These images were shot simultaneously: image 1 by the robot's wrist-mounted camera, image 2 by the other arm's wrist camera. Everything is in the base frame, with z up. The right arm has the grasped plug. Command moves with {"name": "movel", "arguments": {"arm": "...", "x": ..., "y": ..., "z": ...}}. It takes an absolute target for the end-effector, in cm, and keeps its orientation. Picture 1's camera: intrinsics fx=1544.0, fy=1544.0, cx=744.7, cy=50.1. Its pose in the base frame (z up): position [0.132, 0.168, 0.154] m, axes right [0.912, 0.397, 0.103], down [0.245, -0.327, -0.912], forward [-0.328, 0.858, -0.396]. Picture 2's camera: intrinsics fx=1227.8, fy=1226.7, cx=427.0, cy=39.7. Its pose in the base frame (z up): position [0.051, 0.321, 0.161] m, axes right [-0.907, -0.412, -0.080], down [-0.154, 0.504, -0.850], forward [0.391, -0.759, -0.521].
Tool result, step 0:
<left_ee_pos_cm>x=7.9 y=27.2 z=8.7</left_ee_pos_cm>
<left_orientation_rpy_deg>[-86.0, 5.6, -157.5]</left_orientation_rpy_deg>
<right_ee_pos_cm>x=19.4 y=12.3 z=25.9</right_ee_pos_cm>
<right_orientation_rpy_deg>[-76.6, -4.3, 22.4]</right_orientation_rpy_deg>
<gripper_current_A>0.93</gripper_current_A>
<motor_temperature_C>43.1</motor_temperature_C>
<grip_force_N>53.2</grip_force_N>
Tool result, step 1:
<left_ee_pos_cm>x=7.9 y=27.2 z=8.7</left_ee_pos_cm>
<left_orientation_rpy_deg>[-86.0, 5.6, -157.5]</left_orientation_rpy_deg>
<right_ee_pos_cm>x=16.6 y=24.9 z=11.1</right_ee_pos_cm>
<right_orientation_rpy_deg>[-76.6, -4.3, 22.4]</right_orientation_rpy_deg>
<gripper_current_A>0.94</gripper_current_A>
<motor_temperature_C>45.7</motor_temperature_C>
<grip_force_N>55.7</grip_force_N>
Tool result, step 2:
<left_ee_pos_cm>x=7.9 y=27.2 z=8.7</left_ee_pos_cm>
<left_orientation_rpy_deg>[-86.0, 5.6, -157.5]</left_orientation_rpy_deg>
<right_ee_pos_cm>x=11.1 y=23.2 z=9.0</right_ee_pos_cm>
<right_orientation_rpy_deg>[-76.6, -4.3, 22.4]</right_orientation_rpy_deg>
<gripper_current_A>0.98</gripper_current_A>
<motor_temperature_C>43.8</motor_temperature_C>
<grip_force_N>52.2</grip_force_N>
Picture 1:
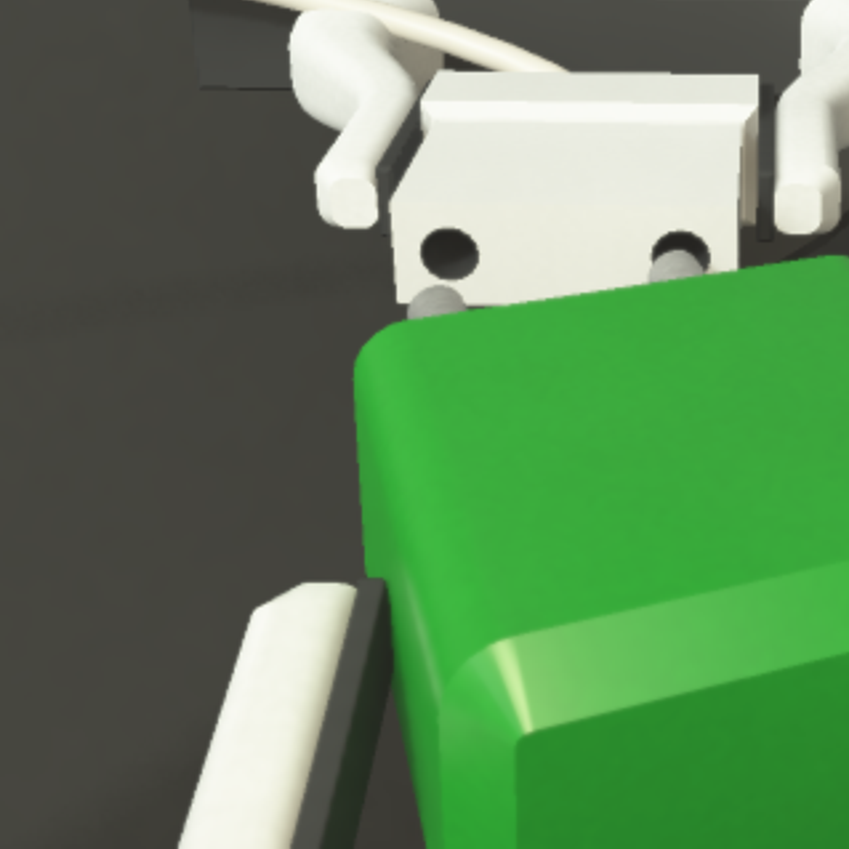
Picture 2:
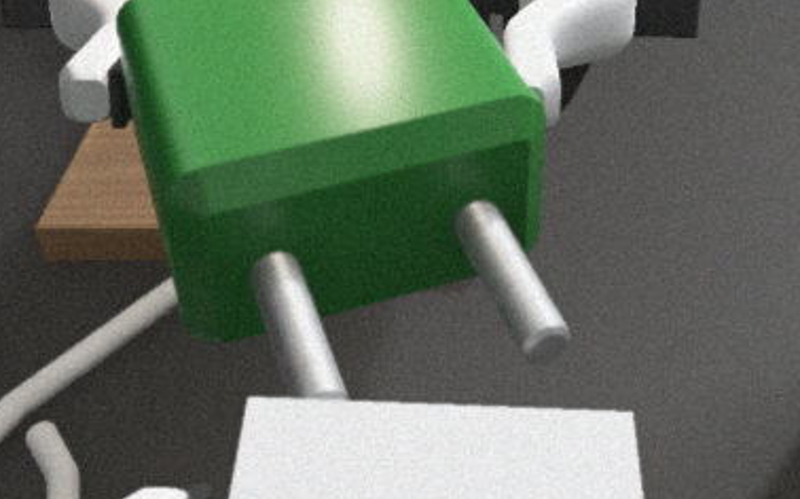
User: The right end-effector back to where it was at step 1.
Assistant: {"name": "movel", "arguments": {"arm": "right", "x": 16.6, "y": 24.9, "z": 11.1}}

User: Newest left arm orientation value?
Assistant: [-86.0, 5.6, -157.5]

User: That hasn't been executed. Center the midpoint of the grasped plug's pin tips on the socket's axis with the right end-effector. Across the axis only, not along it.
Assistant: {"name": "movel", "arguments": {"arm": "right", "x": 11.1, "y": 23.2, "z": 9.0}}

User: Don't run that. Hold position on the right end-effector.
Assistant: {"name": "movel", "arguments": {"arm": "right", "x": 11.1, "y": 23.2, "z": 9.0}}
